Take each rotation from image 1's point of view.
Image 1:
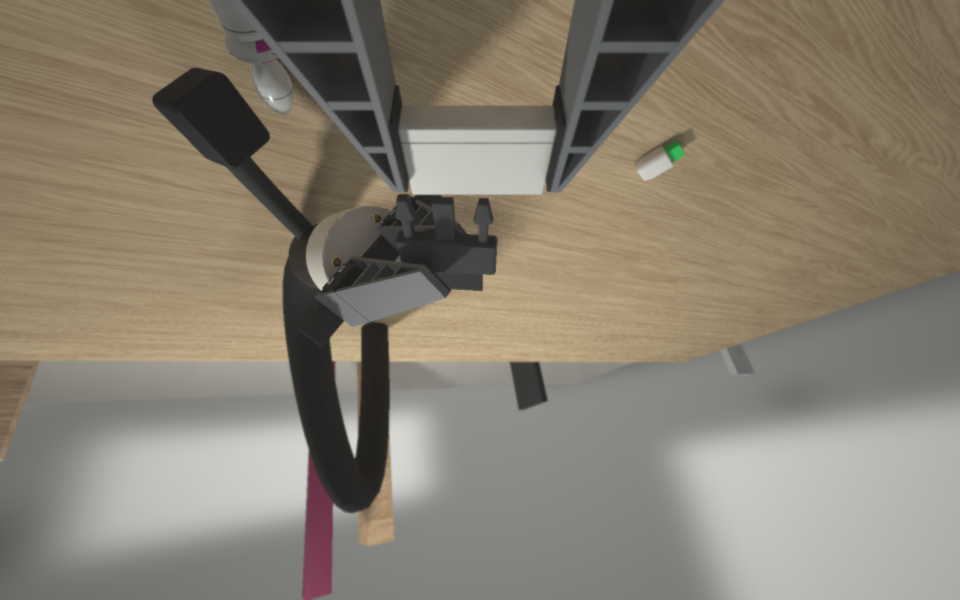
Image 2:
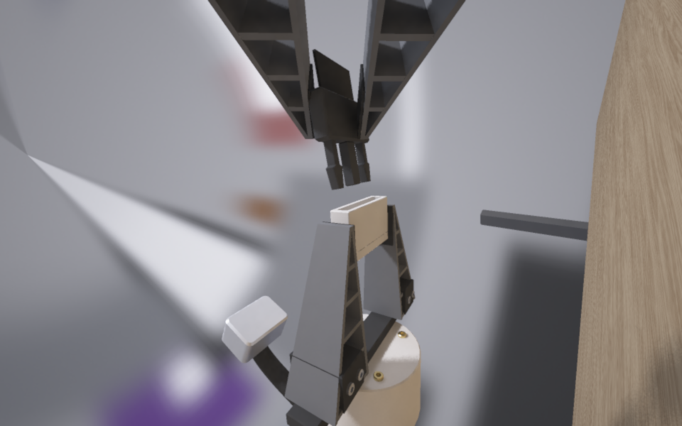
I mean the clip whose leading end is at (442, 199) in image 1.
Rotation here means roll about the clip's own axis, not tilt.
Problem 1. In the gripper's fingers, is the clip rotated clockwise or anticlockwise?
Anticlockwise

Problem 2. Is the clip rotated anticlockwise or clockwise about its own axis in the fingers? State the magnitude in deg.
Anticlockwise, 29°

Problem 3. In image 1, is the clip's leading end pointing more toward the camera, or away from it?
Toward
